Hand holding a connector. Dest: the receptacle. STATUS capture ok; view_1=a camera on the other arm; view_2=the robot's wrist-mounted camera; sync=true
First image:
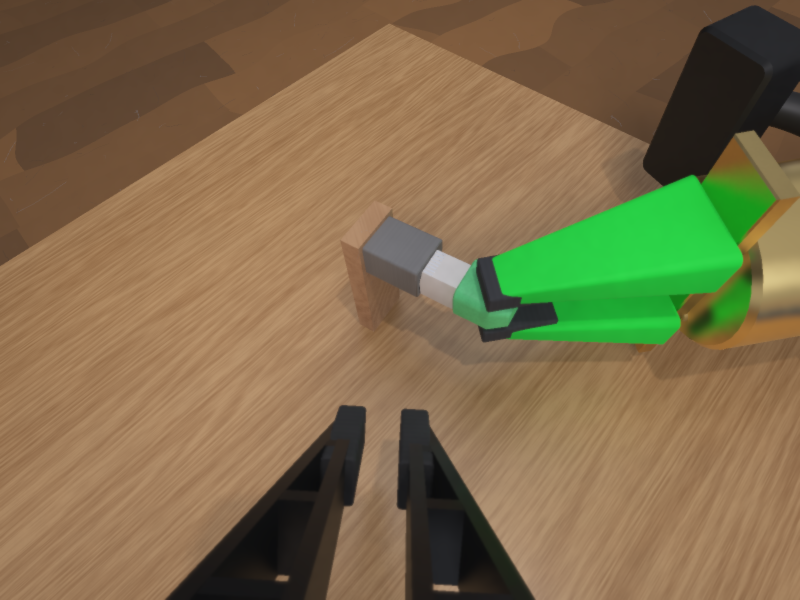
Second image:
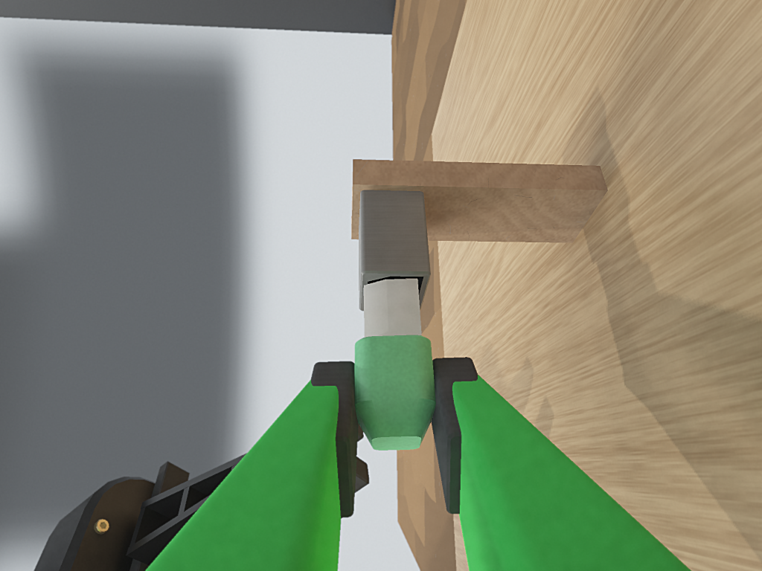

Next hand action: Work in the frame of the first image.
Roll the connector 5 degrees clockwise, as seen from its tail end. Move the connector 1 mm farther from the camera. Then slide it straight in.
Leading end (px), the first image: [429, 269]
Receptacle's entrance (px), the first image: [430, 269]
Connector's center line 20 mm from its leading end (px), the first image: [479, 293]
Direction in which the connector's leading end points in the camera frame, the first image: [-0.85, -0.43, 0.31]
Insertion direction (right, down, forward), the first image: [-0.85, -0.43, 0.31]
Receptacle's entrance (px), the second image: [393, 293]
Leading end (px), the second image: [390, 295]
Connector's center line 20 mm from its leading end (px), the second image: [393, 379]
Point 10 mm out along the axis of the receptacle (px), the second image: [394, 333]
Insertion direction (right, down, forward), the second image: [-0.03, -0.86, 0.50]
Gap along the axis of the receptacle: 0 mm
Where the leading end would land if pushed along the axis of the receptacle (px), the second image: [390, 294]
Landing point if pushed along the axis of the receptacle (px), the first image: [429, 269]
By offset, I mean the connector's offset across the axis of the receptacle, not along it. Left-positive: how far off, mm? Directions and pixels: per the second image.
1 mm
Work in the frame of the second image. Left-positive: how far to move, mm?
-1 mm
